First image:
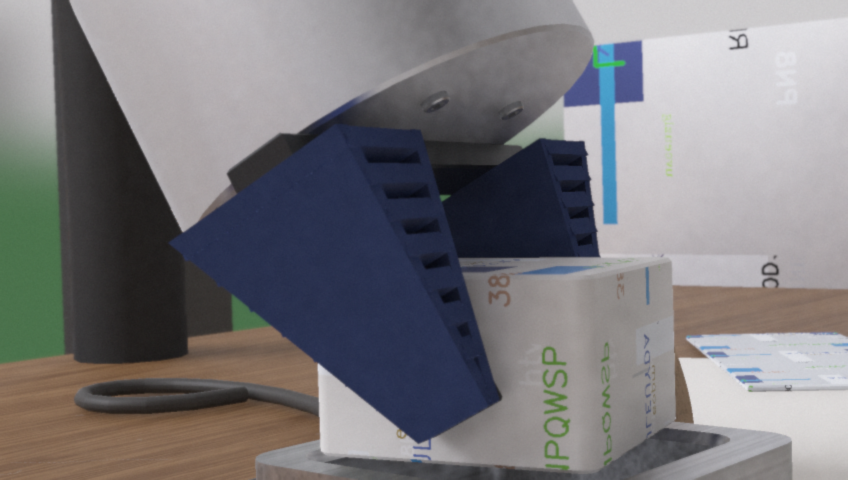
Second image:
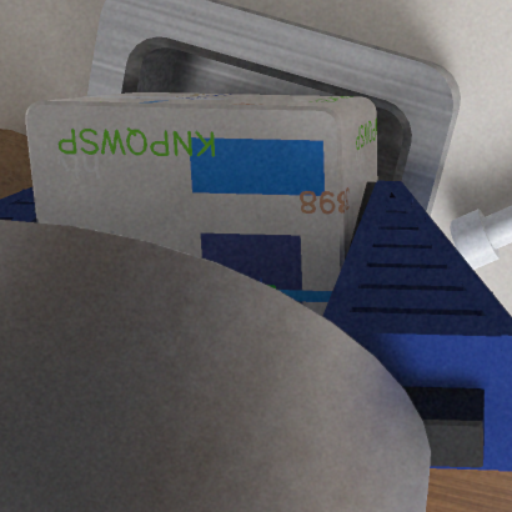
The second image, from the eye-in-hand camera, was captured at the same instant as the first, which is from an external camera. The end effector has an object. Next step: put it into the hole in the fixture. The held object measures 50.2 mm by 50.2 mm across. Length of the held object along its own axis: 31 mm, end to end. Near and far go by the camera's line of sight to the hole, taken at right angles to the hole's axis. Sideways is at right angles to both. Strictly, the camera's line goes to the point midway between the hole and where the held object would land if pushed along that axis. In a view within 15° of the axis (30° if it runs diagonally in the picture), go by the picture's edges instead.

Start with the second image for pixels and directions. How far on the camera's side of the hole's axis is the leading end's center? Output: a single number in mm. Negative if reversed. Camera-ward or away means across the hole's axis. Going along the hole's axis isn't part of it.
2
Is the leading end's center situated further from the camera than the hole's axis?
no
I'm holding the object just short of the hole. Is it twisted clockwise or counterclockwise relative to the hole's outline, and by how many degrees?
Counterclockwise, 15 degrees.
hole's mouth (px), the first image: (519, 446)
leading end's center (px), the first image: (505, 437)
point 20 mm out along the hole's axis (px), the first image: (516, 336)
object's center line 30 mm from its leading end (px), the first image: (501, 270)
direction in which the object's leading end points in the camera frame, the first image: [0.03, 1.00, 0.03]
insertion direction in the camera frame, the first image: [0.03, 1.00, 0.03]
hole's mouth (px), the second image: (247, 208)
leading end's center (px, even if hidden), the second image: (256, 217)
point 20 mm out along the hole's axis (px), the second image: (206, 230)
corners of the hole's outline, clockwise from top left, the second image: (140, 40), (407, 116), (344, 361), (95, 294)
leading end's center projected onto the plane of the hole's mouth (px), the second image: (260, 215)
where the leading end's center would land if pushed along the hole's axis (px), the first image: (506, 448)
